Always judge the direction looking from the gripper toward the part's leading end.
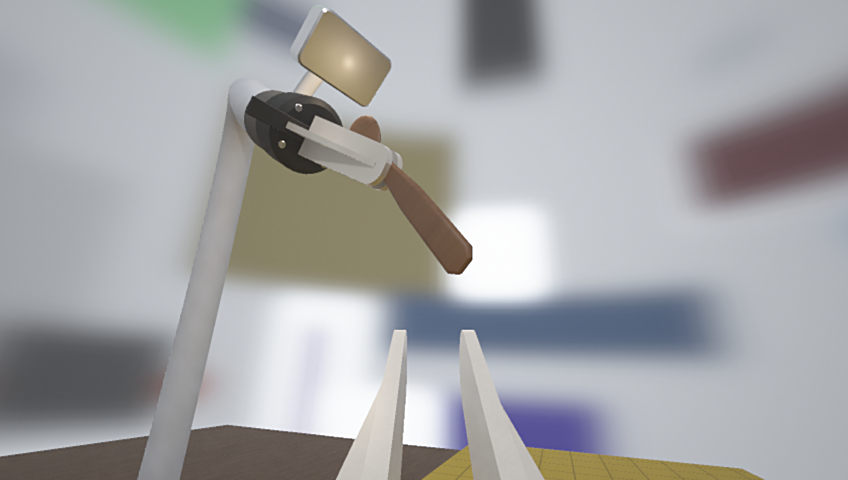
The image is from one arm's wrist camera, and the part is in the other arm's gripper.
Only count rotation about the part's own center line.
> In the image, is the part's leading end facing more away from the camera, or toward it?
Toward

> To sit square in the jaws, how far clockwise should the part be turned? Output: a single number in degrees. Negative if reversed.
-4
